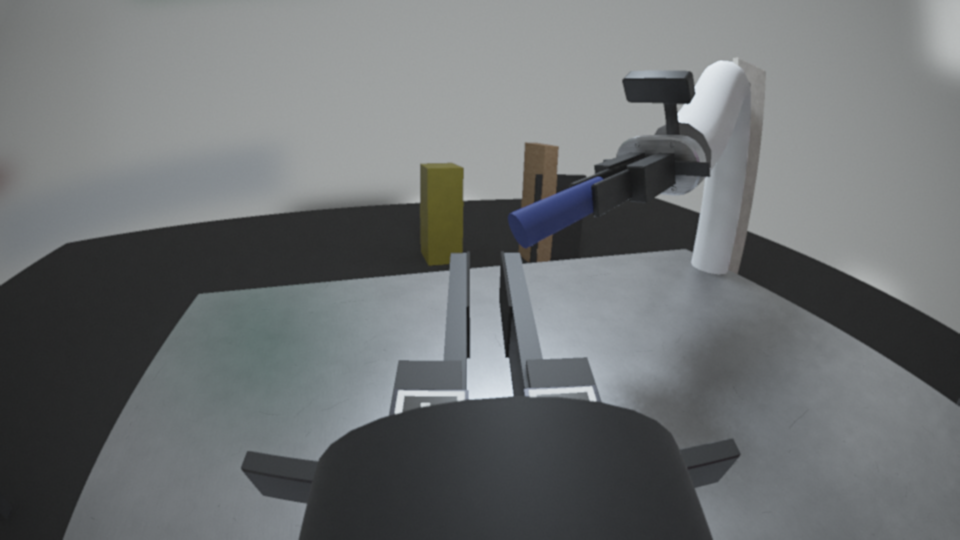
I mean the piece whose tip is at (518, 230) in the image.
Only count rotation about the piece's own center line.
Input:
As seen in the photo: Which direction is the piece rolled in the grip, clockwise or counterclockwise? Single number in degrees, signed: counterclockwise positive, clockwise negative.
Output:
24.8

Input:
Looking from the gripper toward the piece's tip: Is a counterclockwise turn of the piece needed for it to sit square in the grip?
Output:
yes
